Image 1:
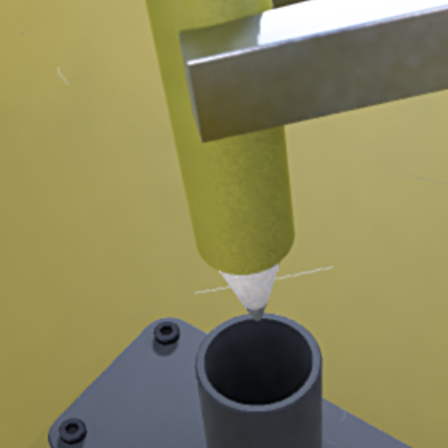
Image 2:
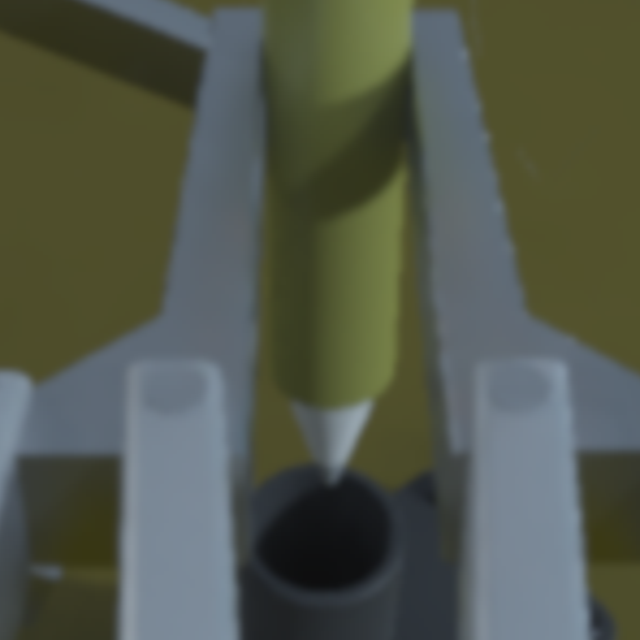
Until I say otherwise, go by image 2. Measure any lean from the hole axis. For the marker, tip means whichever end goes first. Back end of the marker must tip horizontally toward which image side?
Right
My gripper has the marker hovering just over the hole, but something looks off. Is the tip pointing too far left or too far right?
Too far right.
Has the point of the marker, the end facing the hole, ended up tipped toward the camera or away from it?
Toward the camera
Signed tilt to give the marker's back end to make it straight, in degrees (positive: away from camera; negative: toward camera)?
-3.0°
